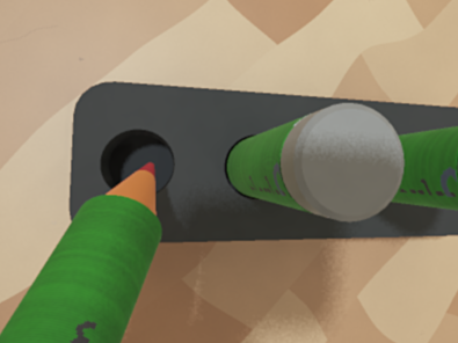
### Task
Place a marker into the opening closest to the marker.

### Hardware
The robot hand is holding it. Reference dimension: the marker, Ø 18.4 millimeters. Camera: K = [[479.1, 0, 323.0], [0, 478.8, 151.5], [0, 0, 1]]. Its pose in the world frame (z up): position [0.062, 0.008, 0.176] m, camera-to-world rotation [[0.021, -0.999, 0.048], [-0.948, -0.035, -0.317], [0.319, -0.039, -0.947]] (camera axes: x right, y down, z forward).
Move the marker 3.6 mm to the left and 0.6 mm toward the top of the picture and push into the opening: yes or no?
No. Tilt the marker's back end 14° to the right and 35° toward the top of the picture, pivoting on its leading end. Then make that move, and push it straight in.

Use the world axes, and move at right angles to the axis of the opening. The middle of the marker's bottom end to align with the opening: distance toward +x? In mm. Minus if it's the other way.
+0.5

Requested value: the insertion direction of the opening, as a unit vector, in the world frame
[0.00, 0.00, -1.00]

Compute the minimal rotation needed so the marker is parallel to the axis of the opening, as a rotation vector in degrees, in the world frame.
[14, 36, 0]

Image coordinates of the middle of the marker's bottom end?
(150, 165)

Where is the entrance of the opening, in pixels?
(138, 163)

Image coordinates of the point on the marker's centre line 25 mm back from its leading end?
(118, 229)

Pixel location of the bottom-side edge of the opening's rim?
(137, 198)

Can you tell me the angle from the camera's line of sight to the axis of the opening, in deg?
3

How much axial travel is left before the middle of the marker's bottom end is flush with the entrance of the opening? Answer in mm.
Unclear from nearly end-on: about 0 to 14 mm. A side view would settle it.

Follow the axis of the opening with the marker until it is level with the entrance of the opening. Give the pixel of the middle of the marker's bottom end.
(151, 166)

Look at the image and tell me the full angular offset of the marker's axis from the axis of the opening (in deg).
39
